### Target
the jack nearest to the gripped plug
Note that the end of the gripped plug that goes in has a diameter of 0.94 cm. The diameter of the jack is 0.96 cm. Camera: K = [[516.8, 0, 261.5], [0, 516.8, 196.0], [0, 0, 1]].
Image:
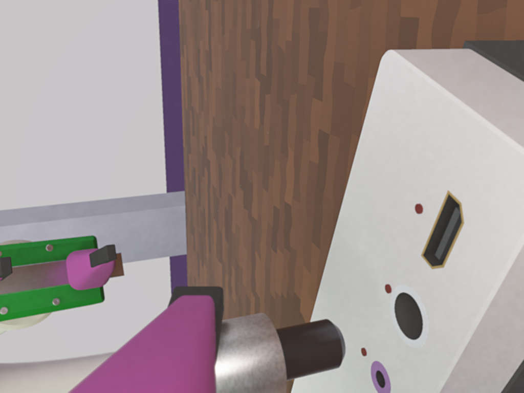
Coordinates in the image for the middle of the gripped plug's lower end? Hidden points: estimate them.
(337,341)
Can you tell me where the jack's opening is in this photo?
(408,315)
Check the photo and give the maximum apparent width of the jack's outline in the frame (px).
49 px
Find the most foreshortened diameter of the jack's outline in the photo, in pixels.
26 px
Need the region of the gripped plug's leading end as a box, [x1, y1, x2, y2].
[329, 324, 345, 359]
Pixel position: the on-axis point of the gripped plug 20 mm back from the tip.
(238,364)
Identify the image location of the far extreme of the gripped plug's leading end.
(330,343)
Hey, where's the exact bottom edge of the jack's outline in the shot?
(415,339)
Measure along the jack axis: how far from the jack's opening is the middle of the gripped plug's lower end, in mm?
16.0 mm
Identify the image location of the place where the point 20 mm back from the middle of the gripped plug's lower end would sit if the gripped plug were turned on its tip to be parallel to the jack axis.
(238,364)
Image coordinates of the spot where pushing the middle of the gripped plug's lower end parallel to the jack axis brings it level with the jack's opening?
(407,326)
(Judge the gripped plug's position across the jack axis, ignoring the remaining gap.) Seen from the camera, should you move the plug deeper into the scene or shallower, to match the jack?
Shallower
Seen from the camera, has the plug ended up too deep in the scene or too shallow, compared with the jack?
Too deep
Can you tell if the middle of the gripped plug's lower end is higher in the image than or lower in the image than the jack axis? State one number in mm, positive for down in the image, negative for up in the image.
1.9
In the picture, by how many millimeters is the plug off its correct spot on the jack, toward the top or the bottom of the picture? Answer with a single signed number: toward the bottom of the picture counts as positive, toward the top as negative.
+1.9 mm
